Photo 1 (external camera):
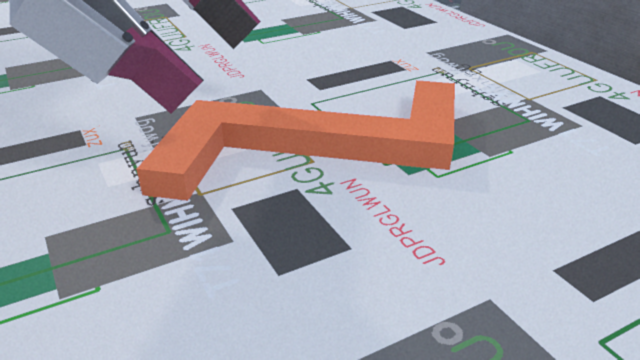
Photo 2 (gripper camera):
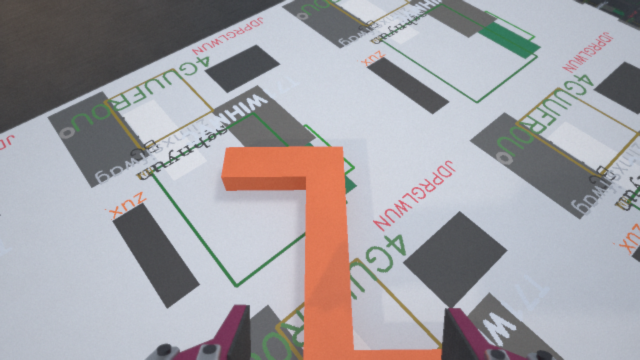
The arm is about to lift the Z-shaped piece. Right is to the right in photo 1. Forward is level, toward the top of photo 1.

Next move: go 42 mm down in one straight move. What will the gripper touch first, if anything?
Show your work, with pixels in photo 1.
Path of the gripper's tip: (220, 63) to (227, 130)
Height above the table: 49 mm to 8 mm
After 25 mm, a finger hits the Z-shaped piece at (178, 158).
Answer: The Z-shaped piece
